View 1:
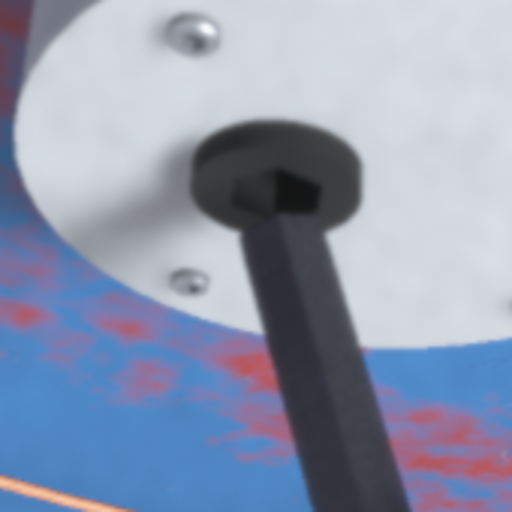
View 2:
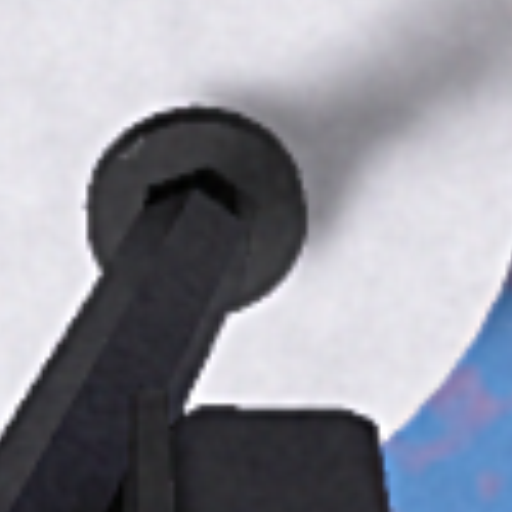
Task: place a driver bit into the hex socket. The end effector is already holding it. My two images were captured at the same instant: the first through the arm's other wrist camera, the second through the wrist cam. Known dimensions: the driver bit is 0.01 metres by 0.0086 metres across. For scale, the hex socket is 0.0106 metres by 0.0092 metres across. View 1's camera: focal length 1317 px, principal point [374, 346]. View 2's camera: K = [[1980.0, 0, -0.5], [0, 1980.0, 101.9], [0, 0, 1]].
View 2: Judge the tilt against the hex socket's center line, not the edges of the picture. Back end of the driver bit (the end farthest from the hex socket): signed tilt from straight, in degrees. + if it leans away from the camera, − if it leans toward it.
-4°
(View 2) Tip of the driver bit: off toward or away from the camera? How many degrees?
Away, 4°
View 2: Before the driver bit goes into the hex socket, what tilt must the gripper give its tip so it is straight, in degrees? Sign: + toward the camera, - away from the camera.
+4°
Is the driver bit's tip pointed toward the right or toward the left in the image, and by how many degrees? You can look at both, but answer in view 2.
Toward the right, 16°
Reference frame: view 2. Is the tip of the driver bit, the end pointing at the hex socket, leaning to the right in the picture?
Yes
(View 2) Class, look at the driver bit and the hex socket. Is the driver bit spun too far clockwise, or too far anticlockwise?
anticlockwise
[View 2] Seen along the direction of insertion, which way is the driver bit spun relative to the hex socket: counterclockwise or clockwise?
It's spun counterclockwise.
